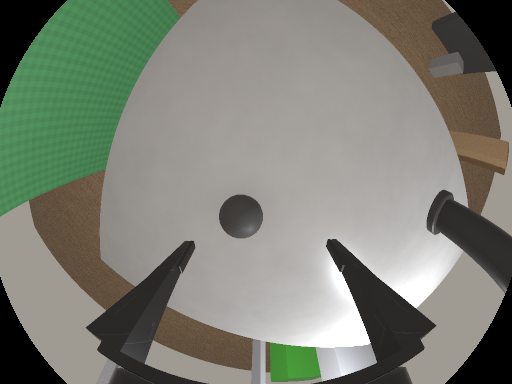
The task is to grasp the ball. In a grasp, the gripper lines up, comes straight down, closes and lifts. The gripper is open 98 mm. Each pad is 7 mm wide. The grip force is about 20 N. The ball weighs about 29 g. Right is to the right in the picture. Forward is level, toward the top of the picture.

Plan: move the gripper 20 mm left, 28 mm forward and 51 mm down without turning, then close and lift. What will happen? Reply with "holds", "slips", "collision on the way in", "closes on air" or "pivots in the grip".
closes on air

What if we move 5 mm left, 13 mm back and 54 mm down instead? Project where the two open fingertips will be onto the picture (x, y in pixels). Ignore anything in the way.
(209, 224) and (302, 223)
